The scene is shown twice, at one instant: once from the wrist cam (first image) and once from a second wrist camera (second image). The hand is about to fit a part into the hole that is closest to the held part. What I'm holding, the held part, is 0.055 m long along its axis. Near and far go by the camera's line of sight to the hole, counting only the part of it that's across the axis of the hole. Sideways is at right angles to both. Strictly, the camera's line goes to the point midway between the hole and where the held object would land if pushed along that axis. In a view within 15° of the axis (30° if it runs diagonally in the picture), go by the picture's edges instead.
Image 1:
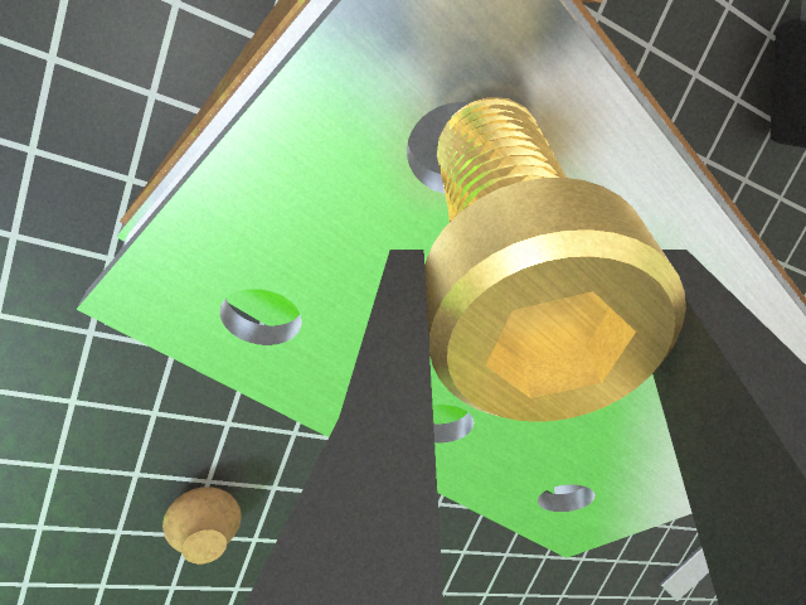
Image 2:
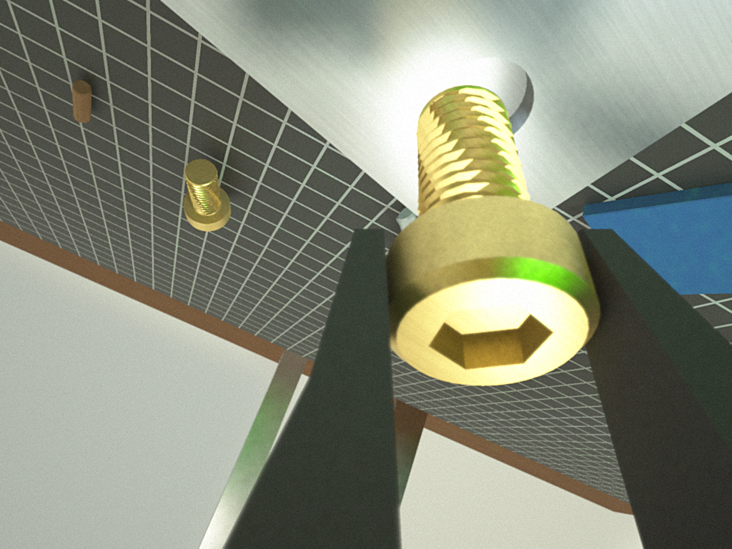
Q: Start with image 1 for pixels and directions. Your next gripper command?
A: Swing the part's tail end 4° left and 4° farther from the camera, pivoting on its tip. Move the part 5.7 mm left and 1.6 mm farther from the camera. Then push it straight in.
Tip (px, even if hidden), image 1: [487, 146]
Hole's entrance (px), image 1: [458, 150]
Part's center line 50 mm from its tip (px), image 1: [549, 320]
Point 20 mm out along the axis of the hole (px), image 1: [465, 210]
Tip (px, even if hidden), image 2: [461, 124]
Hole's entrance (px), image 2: [485, 105]
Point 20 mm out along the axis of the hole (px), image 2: [503, 155]
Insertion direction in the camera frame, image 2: [0.00, -0.70, 0.71]
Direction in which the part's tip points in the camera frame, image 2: [0.05, -0.75, 0.65]
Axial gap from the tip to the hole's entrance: 3.2 mm
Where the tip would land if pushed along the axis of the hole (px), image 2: [459, 117]
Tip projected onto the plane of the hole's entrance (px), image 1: [486, 138]
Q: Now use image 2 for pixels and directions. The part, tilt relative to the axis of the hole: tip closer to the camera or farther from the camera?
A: Closer
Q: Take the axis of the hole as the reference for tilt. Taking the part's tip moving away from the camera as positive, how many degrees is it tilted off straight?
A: -3°
